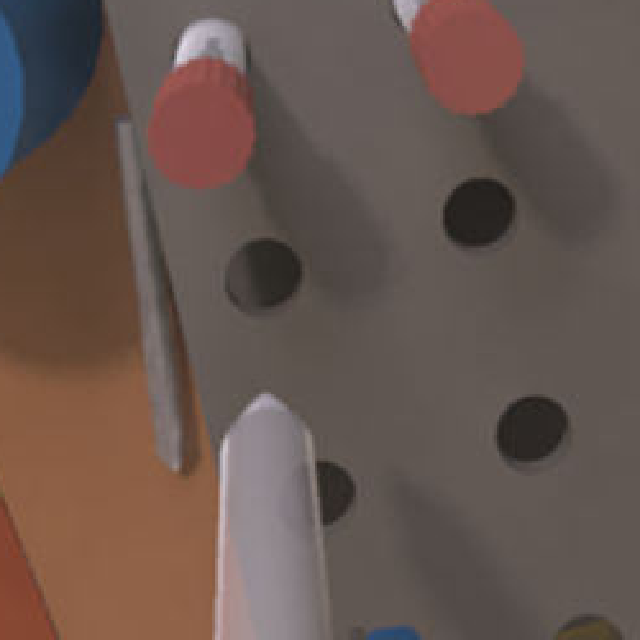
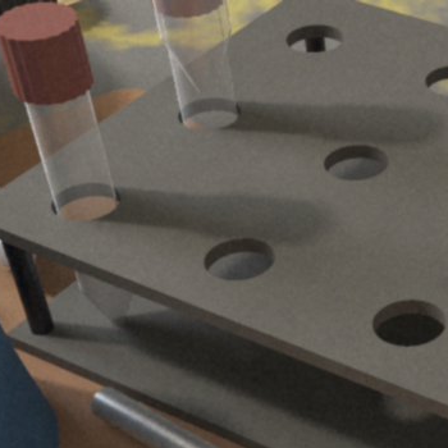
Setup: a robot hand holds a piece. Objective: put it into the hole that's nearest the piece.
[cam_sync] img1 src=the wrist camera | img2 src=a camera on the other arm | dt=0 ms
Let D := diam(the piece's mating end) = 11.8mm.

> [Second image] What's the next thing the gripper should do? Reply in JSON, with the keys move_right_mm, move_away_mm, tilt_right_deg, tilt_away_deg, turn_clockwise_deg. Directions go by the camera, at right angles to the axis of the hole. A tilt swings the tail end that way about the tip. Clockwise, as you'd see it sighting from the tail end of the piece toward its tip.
{"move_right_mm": 0.2, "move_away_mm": 0.2, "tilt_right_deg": 0, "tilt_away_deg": 0, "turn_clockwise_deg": 0}
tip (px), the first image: (266, 404)
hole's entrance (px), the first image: (264, 278)
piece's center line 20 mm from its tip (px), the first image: (269, 504)
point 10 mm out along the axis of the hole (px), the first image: (265, 308)
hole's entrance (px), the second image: (239, 259)
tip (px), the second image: (206, 89)
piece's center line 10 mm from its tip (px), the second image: (196, 35)
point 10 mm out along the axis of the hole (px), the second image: (231, 215)
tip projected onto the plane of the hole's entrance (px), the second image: (238, 259)
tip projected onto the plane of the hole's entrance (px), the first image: (262, 278)
